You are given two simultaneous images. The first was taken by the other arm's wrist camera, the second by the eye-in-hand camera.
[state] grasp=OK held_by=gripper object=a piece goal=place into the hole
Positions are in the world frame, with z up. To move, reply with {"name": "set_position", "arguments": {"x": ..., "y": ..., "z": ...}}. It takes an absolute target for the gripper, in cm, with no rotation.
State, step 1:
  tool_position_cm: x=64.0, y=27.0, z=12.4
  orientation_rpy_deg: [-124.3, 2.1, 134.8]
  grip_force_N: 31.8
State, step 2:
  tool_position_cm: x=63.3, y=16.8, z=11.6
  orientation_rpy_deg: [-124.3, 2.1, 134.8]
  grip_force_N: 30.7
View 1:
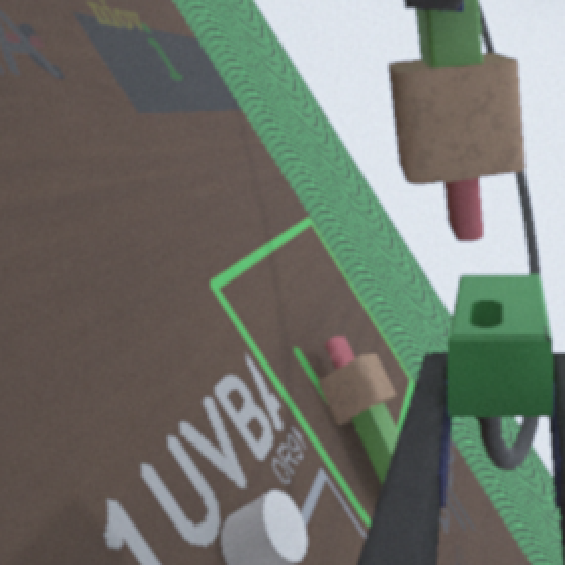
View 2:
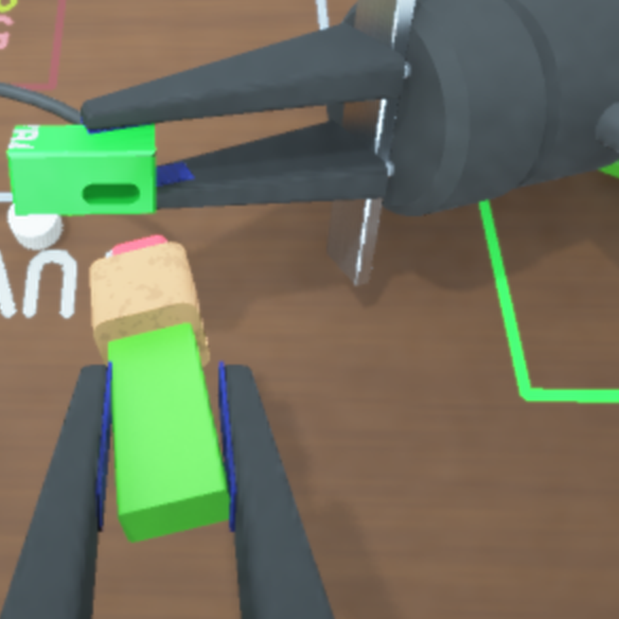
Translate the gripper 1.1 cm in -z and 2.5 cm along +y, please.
{"name": "set_position", "arguments": {"x": 63.3, "y": 19.3, "z": 10.5}}
